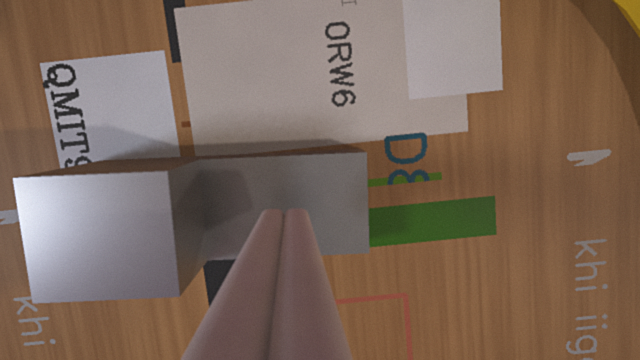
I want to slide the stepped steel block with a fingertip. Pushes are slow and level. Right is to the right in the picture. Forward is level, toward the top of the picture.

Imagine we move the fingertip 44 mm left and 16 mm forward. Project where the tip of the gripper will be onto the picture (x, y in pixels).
(136, 172)

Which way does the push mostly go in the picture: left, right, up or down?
left

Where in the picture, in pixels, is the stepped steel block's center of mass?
(187, 213)

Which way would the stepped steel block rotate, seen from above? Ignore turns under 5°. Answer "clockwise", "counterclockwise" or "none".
counterclockwise

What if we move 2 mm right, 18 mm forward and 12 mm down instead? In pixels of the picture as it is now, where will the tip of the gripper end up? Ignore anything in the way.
(295, 163)
